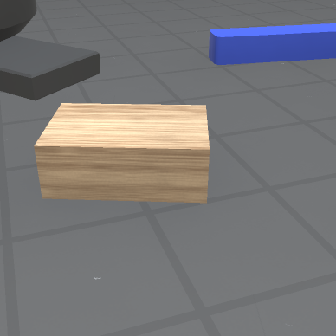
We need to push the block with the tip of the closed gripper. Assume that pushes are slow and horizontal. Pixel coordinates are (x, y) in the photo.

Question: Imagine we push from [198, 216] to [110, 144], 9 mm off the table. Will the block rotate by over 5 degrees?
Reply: No.
